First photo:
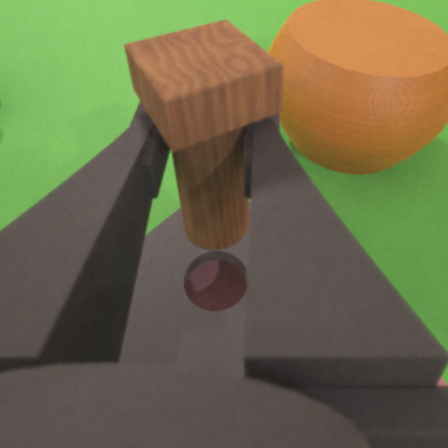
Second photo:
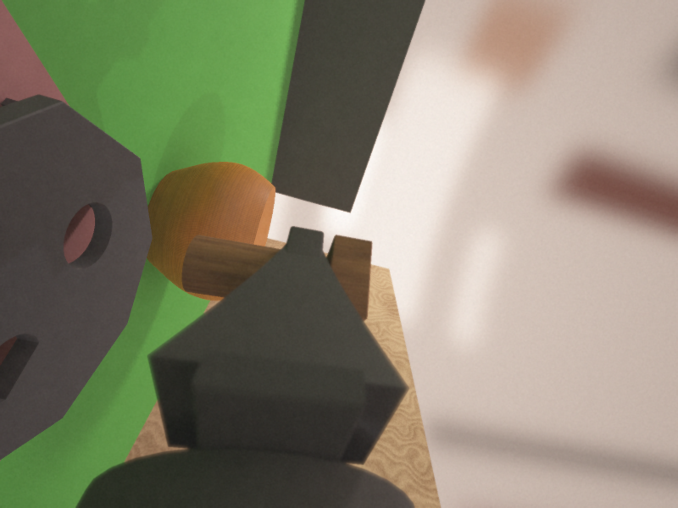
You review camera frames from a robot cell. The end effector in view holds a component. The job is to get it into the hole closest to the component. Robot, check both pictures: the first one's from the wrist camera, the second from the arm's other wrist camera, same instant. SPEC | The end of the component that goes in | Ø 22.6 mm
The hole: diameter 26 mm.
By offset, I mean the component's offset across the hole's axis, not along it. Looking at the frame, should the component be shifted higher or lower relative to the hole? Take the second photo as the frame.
Higher
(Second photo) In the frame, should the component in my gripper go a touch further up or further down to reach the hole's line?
up
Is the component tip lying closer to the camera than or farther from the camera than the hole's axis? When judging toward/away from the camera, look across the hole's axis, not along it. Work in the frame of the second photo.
Closer
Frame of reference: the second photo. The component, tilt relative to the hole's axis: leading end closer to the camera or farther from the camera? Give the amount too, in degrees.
Farther, 2°
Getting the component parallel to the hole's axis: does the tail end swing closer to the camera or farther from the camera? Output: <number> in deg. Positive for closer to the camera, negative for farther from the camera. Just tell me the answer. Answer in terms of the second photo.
-2
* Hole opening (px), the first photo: (216, 279)
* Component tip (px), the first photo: (216, 222)
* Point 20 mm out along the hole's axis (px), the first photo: (217, 249)
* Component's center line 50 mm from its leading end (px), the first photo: (205, 106)
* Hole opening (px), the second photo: (90, 235)
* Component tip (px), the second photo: (194, 263)
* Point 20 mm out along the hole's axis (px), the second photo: (146, 248)
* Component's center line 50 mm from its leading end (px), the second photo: (320, 283)
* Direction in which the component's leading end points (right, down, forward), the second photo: [-0.98, -0.17, -0.12]
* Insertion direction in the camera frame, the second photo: [-0.96, -0.24, -0.15]
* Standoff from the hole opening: 39.0 mm
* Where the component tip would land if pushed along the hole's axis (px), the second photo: (86, 238)
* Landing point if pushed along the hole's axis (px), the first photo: (215, 284)
